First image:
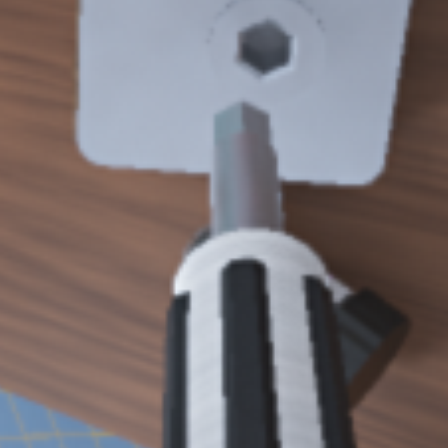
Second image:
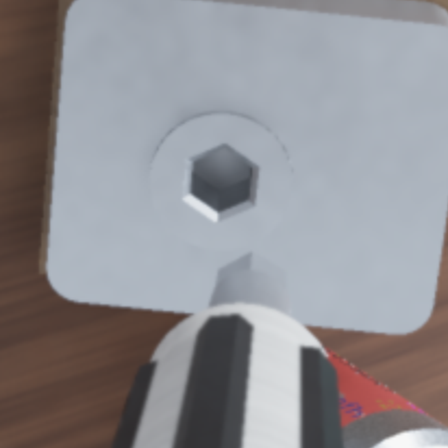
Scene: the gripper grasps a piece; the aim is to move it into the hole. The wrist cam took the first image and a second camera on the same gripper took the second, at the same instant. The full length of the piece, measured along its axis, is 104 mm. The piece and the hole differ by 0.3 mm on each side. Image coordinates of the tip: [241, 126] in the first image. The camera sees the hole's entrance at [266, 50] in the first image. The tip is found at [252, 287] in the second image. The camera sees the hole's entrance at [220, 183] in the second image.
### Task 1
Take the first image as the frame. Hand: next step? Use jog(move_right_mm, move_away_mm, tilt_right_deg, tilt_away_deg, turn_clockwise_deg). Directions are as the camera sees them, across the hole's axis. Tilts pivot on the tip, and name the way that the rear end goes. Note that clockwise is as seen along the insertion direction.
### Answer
jog(4.7, 1.2, -1, -7, 6)
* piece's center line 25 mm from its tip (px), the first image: [247, 217]
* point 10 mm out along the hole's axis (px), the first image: [268, 69]
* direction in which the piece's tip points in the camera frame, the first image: [-0.05, -0.58, 0.81]
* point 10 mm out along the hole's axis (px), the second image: [219, 205]
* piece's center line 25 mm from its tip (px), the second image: [245, 347]
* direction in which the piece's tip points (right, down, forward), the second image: [0.05, -0.15, 0.99]
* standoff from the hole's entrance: 38 mm
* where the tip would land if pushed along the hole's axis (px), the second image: [252, 190]
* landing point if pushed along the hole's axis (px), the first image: [241, 45]
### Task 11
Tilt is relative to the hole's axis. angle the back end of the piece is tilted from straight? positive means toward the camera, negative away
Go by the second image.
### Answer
+7°
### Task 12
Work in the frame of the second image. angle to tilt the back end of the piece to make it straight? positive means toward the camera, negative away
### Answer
-7°
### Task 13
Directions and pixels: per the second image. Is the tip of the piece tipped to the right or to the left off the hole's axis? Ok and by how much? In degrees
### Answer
right, 2°
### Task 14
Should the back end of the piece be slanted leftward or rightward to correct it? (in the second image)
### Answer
It should be slanted rightward.
